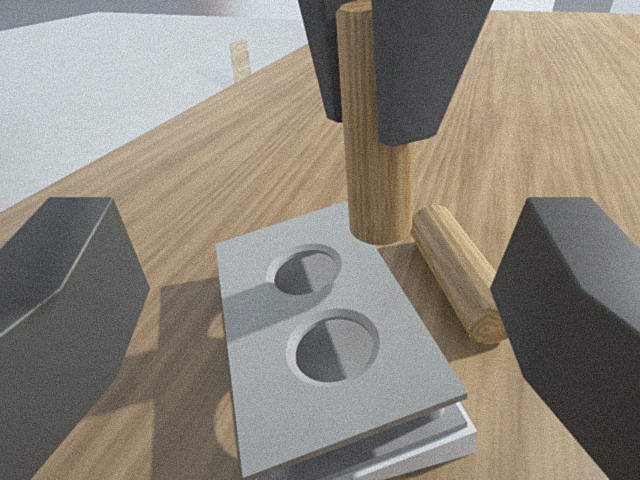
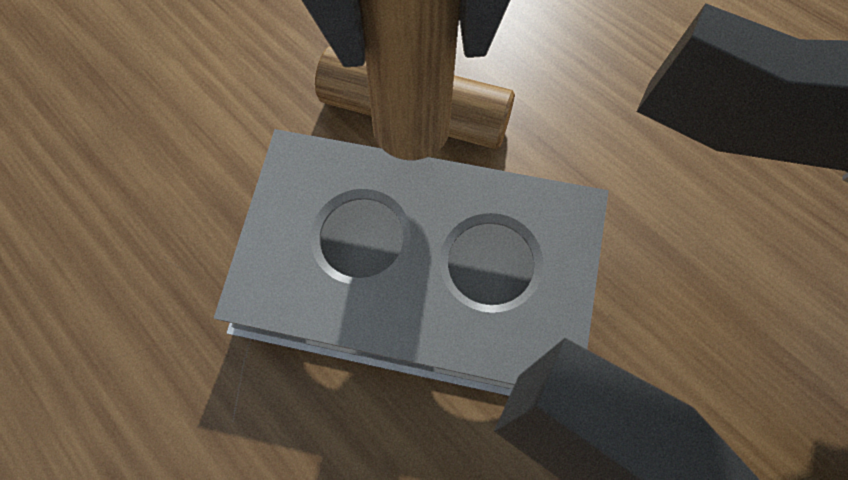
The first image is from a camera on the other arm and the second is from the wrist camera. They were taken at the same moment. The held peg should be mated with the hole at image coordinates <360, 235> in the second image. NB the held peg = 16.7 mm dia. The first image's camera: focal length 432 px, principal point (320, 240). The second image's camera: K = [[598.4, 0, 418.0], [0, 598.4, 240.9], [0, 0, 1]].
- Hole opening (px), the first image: (303, 268)
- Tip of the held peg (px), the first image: (380, 228)
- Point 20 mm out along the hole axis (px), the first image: (286, 213)
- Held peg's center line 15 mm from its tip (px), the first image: (379, 180)
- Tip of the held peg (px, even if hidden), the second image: (411, 130)
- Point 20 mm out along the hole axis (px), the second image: (347, 203)
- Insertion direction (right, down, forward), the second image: [0.04, 0.30, 0.95]
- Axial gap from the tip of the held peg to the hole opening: 10.9 mm
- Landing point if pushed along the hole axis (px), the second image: (413, 152)
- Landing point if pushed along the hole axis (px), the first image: (384, 258)

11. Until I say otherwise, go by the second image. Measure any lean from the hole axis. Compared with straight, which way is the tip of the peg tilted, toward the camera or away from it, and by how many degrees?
Toward the camera, 5°

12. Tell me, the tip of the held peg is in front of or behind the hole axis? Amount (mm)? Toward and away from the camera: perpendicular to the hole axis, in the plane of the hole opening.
17.6 mm behind

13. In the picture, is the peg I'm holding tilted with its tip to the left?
Yes

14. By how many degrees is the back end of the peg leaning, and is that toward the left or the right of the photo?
4°, toward the right.
